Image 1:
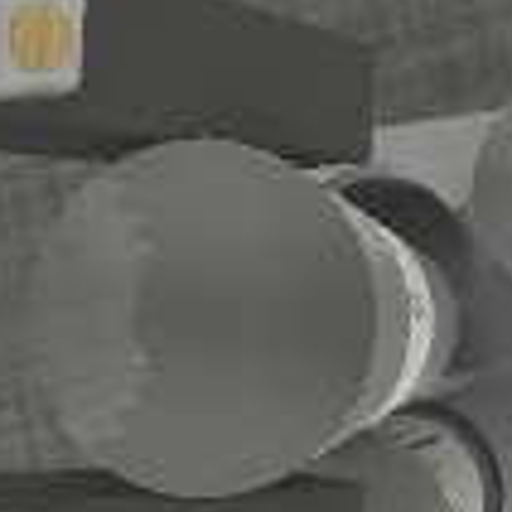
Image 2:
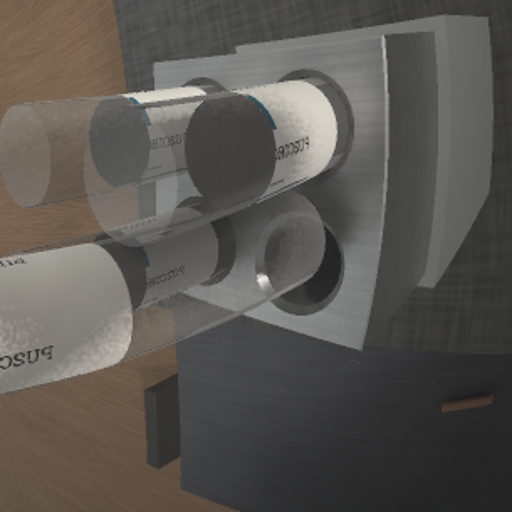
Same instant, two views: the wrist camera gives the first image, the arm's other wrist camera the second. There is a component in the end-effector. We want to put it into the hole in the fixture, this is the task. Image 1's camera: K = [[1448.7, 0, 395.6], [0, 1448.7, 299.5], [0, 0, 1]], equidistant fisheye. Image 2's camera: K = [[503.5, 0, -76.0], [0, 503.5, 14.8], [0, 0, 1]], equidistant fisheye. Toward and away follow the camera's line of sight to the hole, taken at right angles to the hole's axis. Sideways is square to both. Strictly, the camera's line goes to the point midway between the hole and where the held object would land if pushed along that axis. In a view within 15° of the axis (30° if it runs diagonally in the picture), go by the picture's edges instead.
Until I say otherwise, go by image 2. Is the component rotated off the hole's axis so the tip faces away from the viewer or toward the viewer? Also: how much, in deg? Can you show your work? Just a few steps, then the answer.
Tip at [288, 237]
50 mm back along its center line: [127, 296]
If it were straight, that would be at [145, 307]
The difference has a component of 14.4 px away from the viewer
At about 3.32 px/mm, that's 14.4 / 3.32 = 4.3 mm
Its back end leans asin(4.3 / 50) = 5° that way, so its tip points toward the viewer
=> toward, 5 deg
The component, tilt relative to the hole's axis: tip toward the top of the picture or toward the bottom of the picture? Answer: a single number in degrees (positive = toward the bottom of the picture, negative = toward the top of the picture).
4
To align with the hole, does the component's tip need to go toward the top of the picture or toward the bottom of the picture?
down
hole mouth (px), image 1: [380, 257]
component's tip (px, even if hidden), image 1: [374, 322]
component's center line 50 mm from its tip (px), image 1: [327, 321]
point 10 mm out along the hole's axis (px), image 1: [366, 254]
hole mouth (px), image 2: [297, 264]
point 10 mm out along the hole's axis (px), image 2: [277, 277]
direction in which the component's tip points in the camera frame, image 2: [0.98, 0.00, 0.21]
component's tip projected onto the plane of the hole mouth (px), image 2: [302, 229]
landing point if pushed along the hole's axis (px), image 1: [384, 322]
